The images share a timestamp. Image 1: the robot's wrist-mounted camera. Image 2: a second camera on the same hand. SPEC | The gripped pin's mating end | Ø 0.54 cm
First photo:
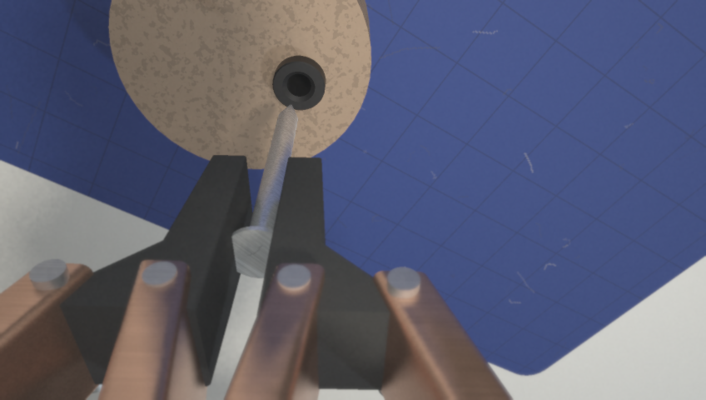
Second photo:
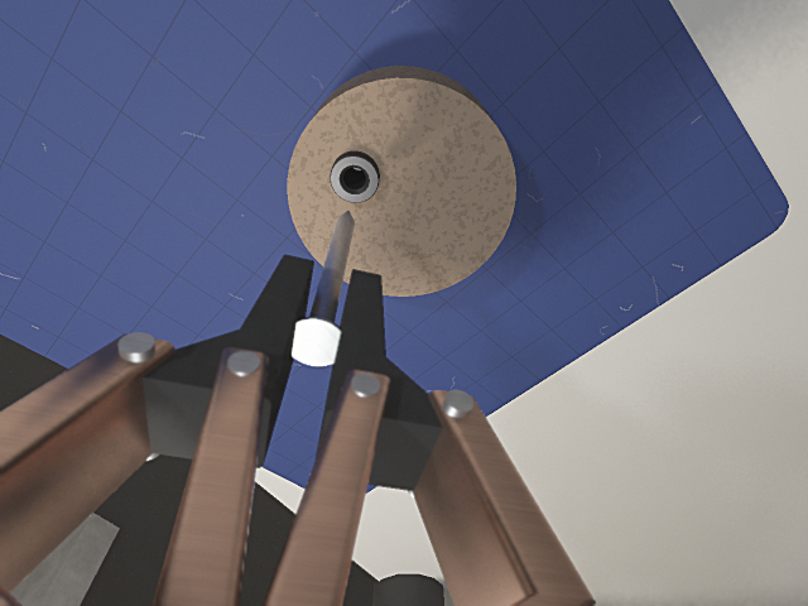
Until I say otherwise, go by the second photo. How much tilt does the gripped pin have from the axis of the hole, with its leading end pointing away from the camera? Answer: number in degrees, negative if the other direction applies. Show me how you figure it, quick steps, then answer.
If it were straight, the gripped pin would be seen about 24° from end-on
It's seen about 25° from end-on
Its rear end leans 25 - 24 = 1° further from the camera, so its leading end points nearer to the camera
=> -1
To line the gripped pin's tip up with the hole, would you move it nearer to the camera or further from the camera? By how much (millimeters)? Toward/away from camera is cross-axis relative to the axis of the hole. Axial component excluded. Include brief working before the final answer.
The second photo: leading end at (348, 211), hole at (354, 180)
The first photo: leading end at (290, 105), hole at (298, 87)
Let g be the gap along the axis, d the offset away from the second photo's camera, and s the offset to the right in the second photo
s ≈ 0.5 mm
In the second photo it looks 9.5 mm out along the axis: 0.35 g + 0.94 d = 9.5
In the first photo it looks 5.5 mm out along the axis: 0.43 g - 0.89 d + 0.17 s = 5.5
Solving: g = 18.9 mm, d = 3.1 mm
=> 3.1 mm nearer
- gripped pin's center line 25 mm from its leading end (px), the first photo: (280, 151)
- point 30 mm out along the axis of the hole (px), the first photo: (288, 134)
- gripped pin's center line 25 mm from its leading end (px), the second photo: (338, 251)
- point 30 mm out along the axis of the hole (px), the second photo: (345, 217)
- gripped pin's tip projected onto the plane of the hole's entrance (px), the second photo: (353, 188)
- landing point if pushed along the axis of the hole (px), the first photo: (297, 78)
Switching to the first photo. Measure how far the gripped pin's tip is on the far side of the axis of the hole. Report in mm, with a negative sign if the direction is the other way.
-2.8
